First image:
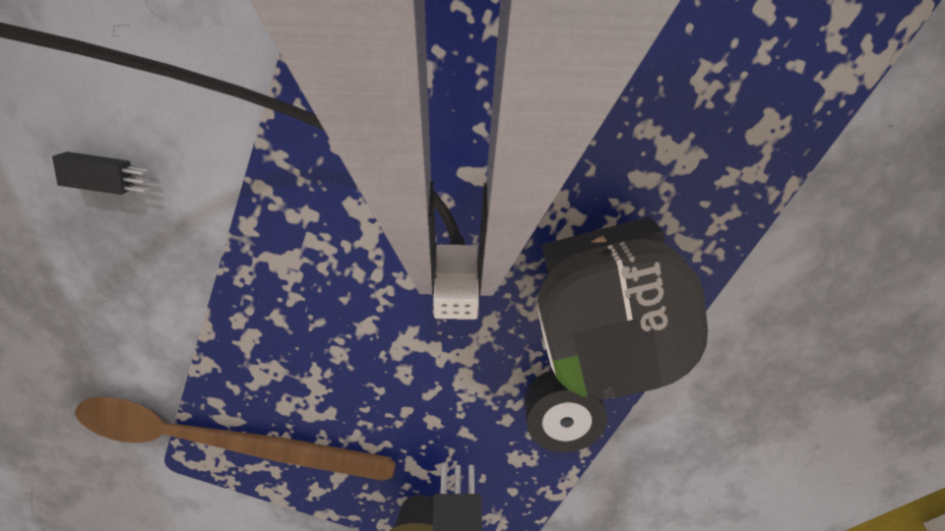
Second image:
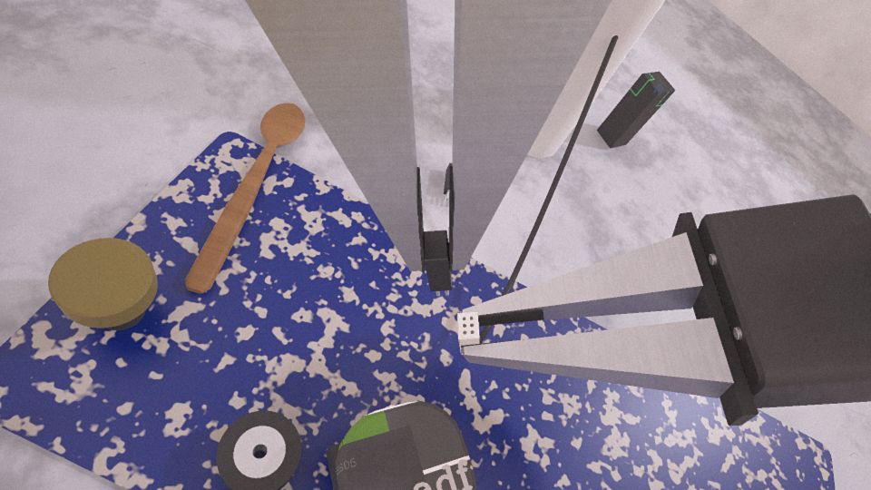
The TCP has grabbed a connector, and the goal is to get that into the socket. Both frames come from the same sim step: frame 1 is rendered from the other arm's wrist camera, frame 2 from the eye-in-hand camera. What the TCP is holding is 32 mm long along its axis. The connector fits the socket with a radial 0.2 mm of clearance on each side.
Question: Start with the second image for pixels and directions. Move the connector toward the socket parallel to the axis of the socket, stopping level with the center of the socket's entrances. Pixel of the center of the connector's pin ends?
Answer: (450,328)

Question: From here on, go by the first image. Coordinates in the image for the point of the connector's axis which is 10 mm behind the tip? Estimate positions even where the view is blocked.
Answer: (457,508)

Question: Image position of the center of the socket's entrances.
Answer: (455,309)

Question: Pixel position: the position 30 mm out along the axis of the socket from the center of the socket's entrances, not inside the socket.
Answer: (453,400)

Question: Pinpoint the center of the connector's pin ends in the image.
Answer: (457,468)

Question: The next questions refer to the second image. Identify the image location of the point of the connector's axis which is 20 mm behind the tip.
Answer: (438,261)

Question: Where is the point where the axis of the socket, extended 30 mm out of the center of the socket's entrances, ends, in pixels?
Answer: (465,298)

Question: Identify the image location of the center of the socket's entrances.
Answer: (468,325)

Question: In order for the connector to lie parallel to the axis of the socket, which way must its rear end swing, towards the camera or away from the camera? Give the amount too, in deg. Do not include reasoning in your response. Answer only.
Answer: 1 degree away

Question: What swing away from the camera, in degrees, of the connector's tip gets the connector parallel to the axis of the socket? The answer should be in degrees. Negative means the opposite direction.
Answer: -1

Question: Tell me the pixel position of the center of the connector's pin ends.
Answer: (442,286)

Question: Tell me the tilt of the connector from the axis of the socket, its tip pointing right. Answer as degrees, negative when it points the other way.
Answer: -1

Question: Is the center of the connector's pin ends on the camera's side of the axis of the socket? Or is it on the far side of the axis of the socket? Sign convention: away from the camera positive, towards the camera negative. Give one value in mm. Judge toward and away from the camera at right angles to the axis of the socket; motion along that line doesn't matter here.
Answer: -0.5

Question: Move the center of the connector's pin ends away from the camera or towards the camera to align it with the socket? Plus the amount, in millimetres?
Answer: 0.5 mm away

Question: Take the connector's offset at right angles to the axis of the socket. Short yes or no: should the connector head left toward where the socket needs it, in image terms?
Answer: No

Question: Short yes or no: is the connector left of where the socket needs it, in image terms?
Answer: Yes

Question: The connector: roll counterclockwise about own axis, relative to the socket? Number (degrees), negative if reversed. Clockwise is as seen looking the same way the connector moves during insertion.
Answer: 0

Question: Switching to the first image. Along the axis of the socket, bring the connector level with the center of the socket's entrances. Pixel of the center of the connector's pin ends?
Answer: (459,325)

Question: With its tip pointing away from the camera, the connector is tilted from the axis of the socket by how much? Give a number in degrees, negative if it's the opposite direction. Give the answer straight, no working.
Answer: +1

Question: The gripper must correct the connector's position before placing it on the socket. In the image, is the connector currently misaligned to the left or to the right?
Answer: To the right

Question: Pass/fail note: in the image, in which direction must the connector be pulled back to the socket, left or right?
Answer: Left

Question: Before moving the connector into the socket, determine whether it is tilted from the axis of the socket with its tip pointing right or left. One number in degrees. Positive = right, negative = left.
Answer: -1
